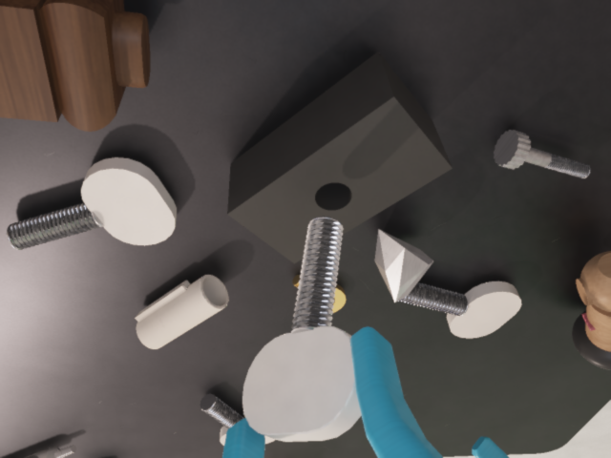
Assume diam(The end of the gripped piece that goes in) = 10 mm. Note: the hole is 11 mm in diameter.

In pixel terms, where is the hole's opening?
[333, 196]
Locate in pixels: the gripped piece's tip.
[326, 225]
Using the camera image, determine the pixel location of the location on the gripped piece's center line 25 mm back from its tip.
[314, 305]
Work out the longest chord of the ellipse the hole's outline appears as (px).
37
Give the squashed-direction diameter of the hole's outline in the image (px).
27
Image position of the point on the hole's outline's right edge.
[351, 194]
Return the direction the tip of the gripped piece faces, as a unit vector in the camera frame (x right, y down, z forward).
[0.14, -0.83, 0.55]
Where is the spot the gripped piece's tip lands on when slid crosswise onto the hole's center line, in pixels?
[337, 220]
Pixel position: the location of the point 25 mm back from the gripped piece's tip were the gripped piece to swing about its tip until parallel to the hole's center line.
[335, 295]
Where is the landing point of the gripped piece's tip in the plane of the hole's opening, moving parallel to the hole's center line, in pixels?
[322, 201]
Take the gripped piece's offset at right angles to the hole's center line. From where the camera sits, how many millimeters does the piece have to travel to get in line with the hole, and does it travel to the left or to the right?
3.3 mm, to the right
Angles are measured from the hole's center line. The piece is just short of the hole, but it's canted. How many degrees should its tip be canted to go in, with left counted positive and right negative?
+13.0°
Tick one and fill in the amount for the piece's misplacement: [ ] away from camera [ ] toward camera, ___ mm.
Away from camera, 1.3 mm
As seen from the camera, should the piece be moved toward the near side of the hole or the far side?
near
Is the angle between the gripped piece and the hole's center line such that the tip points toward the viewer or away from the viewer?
Toward
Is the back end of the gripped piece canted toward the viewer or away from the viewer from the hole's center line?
Away
